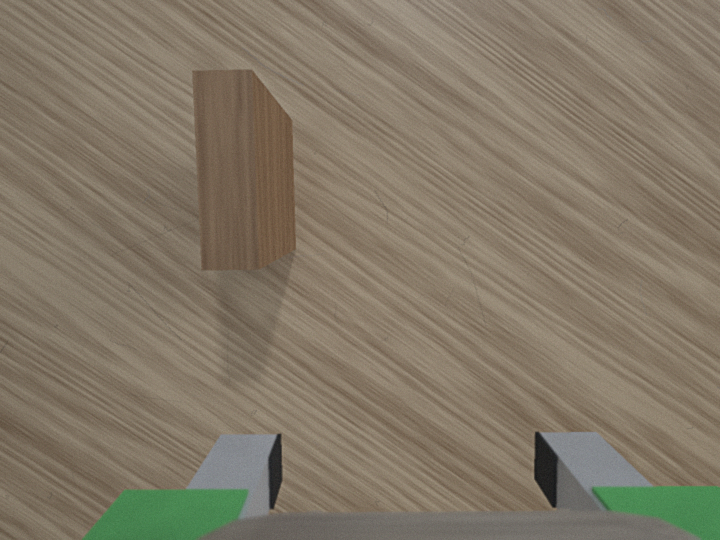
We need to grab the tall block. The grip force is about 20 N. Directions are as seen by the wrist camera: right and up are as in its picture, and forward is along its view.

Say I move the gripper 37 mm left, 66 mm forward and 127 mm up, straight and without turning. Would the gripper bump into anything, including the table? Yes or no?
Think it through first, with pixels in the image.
Path of the gripper's tip: (407, 455) to (287, 38)
Height above the table: 120 mm to 42 mm
After 55 mm, a finger hits the tall block at (201, 270).
Answer: Yes

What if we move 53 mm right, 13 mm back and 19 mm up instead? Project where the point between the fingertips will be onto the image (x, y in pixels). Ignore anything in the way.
(652, 387)

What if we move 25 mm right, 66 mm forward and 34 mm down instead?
(463, 492)

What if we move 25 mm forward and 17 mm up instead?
(400, 367)

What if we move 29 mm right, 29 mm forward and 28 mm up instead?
(500, 326)
